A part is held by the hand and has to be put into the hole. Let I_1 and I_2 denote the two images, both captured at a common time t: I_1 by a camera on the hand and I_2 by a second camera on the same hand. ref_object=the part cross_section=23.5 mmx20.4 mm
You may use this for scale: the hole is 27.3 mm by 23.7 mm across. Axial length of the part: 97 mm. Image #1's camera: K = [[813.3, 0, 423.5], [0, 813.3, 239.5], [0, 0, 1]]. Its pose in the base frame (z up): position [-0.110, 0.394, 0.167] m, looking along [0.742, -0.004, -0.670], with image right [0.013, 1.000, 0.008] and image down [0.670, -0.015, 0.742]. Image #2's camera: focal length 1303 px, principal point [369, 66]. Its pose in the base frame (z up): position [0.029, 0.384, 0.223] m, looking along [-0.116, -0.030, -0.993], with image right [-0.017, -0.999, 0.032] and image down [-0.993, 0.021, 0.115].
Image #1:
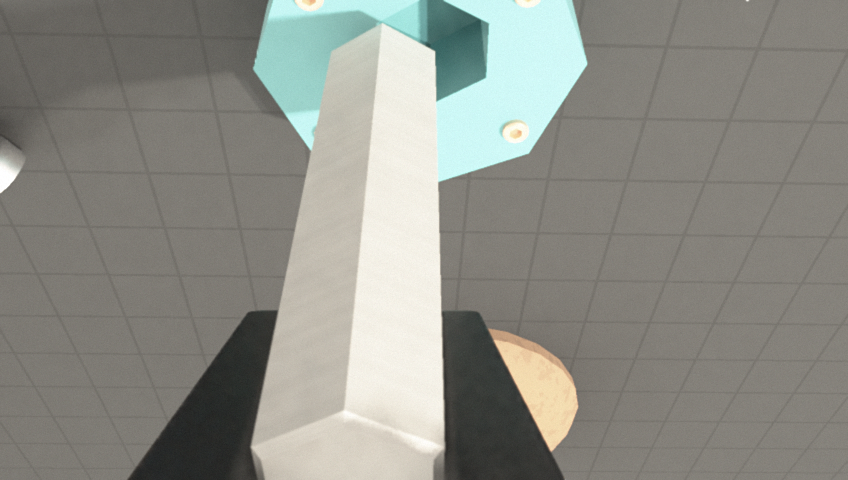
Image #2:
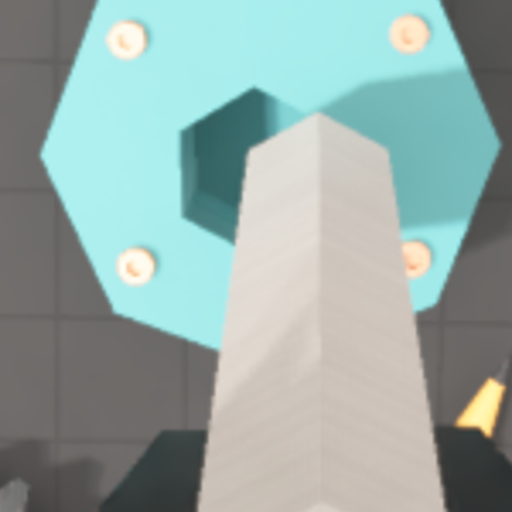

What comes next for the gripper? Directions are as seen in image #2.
Swing the part's rear end 9.6 degrees toward the top of the picture, pivoting on its tip. Move the part 9.7 mm left. Then guide it straight in.
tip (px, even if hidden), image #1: [384, 75]
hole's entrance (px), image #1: [431, 52]
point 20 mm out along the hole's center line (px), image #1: [432, 113]
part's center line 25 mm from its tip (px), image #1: [378, 140]
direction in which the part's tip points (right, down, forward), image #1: [0.00, -0.62, 0.78]
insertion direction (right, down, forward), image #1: [-0.01, -0.74, 0.67]
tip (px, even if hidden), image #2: [318, 184]
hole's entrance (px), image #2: [256, 172]
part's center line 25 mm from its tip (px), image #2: [319, 254]
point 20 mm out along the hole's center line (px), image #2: [249, 201]
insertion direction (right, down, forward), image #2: [-0.03, -0.11, 0.99]
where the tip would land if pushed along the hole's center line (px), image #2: [319, 173]
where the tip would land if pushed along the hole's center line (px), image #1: [385, 51]

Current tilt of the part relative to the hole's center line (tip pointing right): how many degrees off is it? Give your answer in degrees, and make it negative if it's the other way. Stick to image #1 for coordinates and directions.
0.7

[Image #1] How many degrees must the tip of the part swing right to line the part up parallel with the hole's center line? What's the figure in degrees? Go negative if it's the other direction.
-0.7

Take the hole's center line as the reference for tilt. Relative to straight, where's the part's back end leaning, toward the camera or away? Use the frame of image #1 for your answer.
It's leaning toward the camera.

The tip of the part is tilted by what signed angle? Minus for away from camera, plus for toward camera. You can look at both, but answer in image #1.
-9.6°
